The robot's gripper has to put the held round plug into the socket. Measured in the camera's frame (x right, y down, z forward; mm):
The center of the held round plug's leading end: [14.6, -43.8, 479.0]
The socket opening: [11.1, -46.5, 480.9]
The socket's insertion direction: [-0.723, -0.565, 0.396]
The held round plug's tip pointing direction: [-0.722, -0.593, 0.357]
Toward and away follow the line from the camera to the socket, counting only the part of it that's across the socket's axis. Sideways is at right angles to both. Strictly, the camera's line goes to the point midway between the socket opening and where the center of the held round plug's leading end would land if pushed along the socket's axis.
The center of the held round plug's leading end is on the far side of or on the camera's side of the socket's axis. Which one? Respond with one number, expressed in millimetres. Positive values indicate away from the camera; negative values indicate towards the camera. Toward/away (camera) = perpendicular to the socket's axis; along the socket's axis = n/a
0
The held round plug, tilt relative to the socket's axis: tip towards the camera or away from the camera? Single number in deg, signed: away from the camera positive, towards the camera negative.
-2
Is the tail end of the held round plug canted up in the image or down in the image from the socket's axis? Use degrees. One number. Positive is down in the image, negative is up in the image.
+1
